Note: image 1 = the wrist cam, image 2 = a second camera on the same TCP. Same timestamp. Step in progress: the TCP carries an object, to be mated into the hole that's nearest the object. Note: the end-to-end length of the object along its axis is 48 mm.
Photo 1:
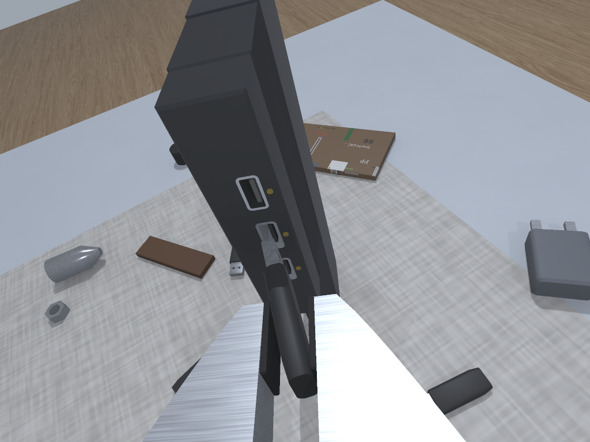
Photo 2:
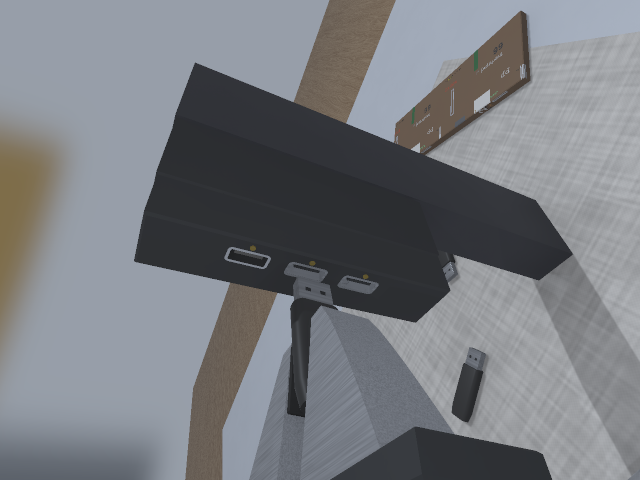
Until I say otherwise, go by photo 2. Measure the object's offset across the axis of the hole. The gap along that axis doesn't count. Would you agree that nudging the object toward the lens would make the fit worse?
No
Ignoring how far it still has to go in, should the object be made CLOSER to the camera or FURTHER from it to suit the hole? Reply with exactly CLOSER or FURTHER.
CLOSER
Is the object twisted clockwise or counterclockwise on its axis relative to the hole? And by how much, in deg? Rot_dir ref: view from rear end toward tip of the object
0°
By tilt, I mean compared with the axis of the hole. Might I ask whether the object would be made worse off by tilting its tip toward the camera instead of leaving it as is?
No
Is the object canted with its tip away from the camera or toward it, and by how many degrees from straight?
Tip away from the camera, 13°
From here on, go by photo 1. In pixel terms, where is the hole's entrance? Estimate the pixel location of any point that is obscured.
[270, 236]
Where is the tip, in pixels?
[271, 251]
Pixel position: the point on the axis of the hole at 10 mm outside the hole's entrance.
[269, 259]
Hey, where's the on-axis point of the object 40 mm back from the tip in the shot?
[297, 359]
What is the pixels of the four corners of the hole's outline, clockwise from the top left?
[257, 225], [273, 223], [282, 245], [268, 248]
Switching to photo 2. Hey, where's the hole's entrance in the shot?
[306, 272]
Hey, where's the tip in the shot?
[311, 285]
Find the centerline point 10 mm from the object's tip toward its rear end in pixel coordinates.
[314, 304]
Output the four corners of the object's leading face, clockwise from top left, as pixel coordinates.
[297, 275], [329, 284], [324, 294], [292, 285]
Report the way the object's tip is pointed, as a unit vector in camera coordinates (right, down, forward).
[-0.11, -0.54, 0.83]
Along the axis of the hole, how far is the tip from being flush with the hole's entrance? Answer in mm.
5 mm
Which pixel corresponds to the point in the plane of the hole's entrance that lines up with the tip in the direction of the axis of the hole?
[310, 273]
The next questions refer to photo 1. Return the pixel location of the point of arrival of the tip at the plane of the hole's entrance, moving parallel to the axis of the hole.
[272, 239]
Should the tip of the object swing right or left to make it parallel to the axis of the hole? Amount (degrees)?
right, 11°
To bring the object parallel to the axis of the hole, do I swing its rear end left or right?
left
